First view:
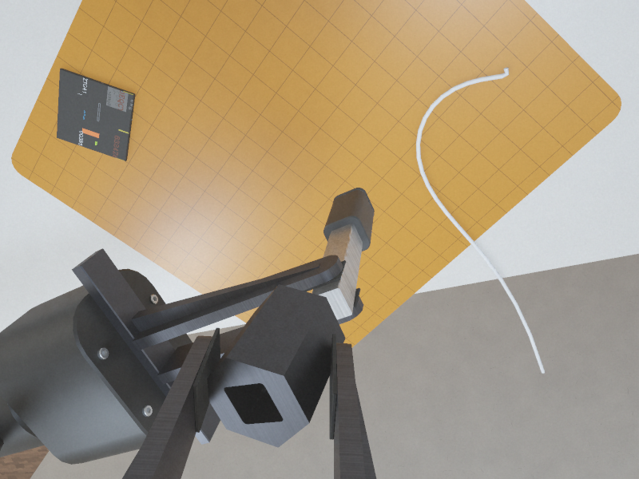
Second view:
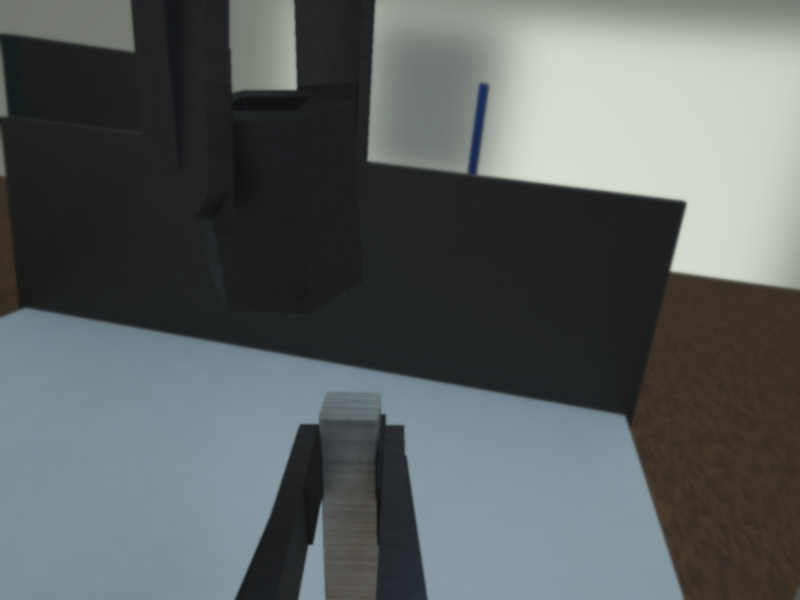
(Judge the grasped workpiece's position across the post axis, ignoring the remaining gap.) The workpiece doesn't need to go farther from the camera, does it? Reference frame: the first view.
Yes, it does.
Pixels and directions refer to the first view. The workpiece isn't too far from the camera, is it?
No, it isn't.
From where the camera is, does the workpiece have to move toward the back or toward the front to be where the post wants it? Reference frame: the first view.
back
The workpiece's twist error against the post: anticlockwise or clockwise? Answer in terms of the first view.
The twist error is clockwise.
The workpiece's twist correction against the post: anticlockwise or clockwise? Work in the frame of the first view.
The twist correction is anticlockwise.
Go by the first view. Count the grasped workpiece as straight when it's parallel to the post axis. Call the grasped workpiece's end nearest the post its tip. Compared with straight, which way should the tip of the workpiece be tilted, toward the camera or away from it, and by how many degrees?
Away from the camera, 6°
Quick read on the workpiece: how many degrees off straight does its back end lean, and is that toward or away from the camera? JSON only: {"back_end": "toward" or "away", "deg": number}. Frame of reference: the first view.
{"back_end": "away", "deg": 6}
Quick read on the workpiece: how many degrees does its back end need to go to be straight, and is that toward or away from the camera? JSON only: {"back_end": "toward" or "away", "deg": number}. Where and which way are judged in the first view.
{"back_end": "toward", "deg": 6}
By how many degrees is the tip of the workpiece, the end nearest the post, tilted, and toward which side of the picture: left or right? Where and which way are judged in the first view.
9° to the right
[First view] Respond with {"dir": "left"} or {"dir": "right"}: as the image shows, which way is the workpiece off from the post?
{"dir": "left"}
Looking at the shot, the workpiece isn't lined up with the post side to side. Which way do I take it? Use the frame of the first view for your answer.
Right
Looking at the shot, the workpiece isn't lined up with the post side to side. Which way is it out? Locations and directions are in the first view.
Left
